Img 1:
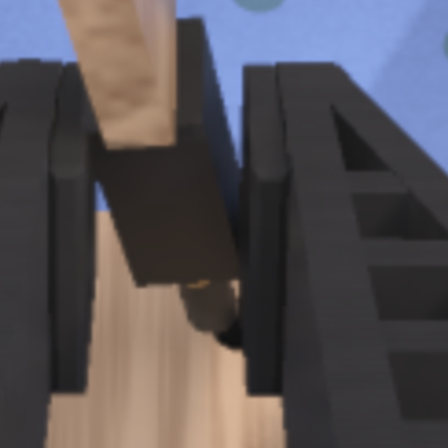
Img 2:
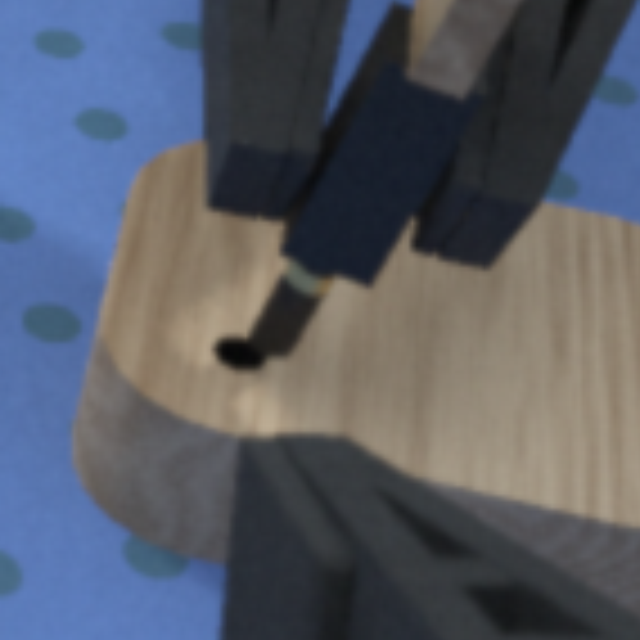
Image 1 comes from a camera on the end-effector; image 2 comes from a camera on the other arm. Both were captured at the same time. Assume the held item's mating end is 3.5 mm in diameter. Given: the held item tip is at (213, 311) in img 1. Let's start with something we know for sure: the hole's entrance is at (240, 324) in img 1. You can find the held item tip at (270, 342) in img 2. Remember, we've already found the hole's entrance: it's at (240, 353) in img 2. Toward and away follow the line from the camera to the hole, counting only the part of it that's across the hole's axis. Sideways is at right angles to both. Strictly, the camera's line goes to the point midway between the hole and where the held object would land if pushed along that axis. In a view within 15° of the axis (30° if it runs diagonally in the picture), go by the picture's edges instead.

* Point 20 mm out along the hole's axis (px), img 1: (252, 166)
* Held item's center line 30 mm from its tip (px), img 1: (135, 49)
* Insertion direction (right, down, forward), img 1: [-0.02, 0.60, 0.80]
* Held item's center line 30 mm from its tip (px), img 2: (454, 19)
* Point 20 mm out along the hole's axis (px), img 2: (306, 136)
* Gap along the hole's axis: 2 mm
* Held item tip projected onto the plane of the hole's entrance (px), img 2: (265, 360)
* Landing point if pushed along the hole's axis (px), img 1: (212, 323)
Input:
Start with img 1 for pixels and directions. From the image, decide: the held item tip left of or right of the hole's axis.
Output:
Left
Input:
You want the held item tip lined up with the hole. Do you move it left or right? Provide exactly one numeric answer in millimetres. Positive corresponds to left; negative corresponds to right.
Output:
-2
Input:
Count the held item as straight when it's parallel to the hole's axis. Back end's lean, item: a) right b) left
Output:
b
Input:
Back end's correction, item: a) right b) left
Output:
a
